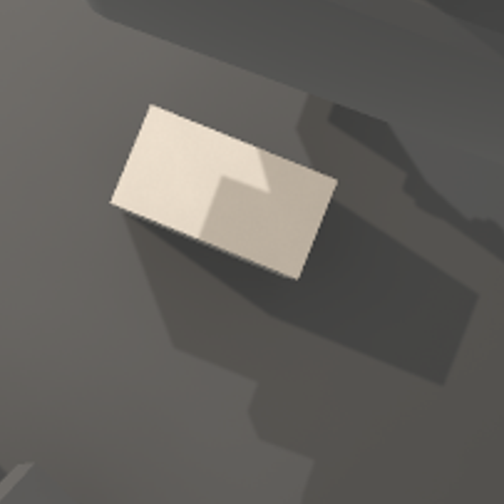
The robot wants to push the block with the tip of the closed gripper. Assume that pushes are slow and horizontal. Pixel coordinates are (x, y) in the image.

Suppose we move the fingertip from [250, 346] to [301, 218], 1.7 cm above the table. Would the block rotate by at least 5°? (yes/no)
yes

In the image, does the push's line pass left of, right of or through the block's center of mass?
Right of it

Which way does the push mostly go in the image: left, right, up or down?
up
